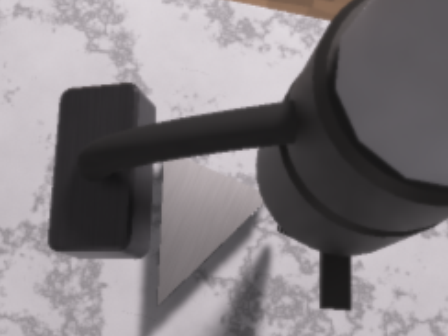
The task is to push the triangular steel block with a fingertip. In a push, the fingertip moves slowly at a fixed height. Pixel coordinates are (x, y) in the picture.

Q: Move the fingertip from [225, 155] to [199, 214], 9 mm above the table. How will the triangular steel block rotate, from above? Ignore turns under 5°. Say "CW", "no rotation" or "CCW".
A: no rotation
